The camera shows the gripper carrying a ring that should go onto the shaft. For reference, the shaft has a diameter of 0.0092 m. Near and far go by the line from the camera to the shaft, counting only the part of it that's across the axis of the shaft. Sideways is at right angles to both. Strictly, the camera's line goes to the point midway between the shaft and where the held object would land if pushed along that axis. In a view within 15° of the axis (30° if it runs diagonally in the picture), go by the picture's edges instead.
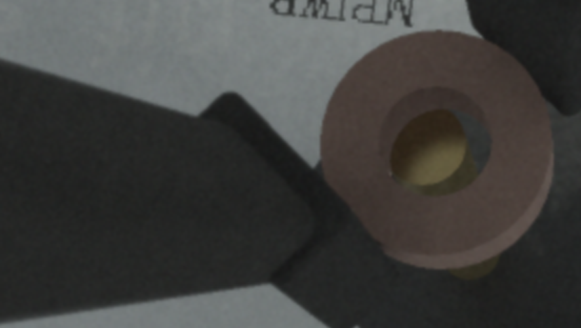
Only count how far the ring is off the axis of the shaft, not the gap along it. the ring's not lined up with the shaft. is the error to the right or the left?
to the right
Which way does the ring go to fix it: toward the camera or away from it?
Away from the camera, 3.6 mm.
